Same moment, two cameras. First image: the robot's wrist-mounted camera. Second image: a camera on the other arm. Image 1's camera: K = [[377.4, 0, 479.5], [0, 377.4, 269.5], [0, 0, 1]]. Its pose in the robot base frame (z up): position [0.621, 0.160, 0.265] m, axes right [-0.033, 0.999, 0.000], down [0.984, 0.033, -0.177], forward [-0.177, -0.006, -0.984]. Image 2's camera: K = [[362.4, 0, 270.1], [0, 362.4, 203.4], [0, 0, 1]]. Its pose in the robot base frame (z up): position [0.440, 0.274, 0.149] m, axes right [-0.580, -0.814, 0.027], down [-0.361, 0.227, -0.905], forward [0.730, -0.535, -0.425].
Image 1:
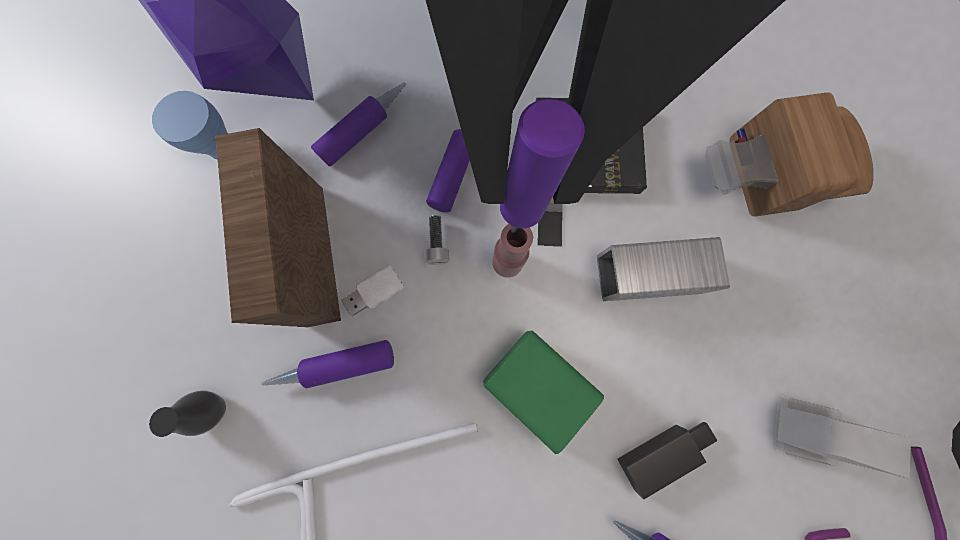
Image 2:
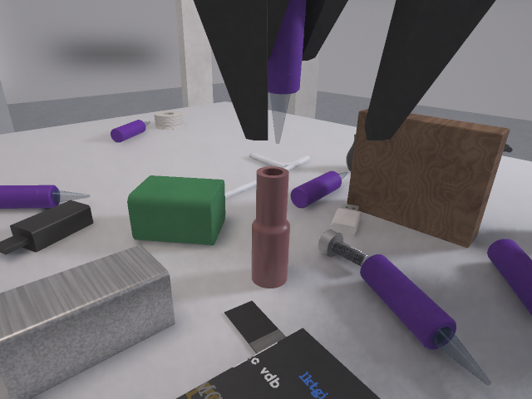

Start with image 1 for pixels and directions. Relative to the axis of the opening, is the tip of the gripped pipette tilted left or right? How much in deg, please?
1° left
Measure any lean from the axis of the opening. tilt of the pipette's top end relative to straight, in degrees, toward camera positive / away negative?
-5°
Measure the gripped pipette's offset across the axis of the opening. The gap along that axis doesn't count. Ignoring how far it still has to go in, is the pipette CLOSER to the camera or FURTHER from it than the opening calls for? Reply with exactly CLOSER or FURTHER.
CLOSER
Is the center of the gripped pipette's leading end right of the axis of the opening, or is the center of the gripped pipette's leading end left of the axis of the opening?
Left
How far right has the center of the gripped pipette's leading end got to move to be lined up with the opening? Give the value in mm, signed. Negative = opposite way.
2.5
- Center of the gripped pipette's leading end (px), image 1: (513, 230)
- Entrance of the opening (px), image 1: (517, 237)
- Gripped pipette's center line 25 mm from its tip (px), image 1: (521, 207)
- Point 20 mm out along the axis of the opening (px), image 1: (521, 224)
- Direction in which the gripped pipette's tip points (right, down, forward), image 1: [-0.04, 0.25, 0.97]
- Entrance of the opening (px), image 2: (272, 171)
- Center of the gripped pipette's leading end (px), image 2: (277, 143)
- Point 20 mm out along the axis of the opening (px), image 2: (274, 130)
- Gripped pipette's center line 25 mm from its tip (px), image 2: (280, 88)
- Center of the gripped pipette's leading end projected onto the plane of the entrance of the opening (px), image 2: (276, 170)
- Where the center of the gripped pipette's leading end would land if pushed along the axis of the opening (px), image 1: (511, 238)
